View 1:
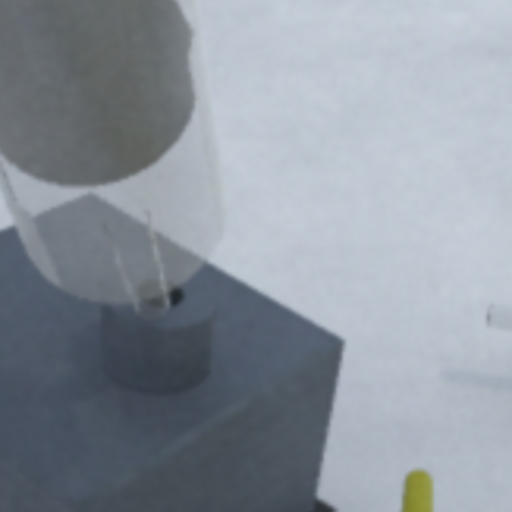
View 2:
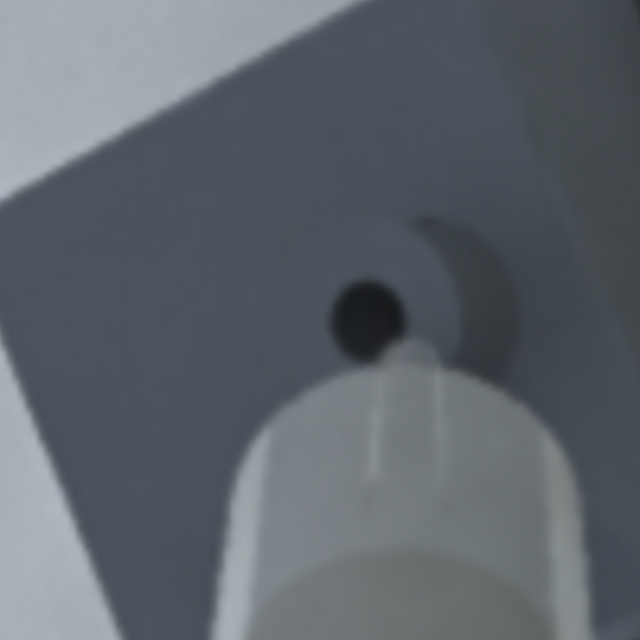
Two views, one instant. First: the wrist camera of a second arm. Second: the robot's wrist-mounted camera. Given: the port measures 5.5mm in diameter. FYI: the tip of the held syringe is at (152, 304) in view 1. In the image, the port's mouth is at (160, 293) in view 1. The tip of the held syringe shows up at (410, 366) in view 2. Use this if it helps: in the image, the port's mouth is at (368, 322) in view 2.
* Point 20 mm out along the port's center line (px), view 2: (218, 330)
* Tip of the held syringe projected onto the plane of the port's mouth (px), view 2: (420, 365)
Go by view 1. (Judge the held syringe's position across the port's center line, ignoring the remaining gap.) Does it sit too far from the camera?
No.
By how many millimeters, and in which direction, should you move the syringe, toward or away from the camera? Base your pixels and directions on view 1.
4.6 mm away from the camera
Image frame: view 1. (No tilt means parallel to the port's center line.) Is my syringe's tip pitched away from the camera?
Yes.
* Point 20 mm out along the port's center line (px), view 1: (177, 138)
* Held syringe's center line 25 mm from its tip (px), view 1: (118, 193)
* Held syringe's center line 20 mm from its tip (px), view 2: (406, 507)
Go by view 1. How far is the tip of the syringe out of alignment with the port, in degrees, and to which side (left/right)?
10 degrees, right
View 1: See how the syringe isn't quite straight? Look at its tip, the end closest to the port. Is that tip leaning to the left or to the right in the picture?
Right
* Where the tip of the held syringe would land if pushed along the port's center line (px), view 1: (151, 315)
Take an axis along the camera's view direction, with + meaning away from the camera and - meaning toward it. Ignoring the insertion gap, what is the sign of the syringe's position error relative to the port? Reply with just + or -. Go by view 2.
-
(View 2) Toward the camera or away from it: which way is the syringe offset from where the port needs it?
Toward
